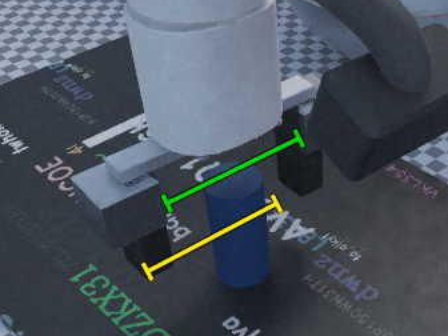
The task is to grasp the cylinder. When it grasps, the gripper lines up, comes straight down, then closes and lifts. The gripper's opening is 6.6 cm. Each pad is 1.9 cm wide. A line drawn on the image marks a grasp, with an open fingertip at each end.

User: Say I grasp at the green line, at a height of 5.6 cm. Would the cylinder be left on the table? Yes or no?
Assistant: Yes
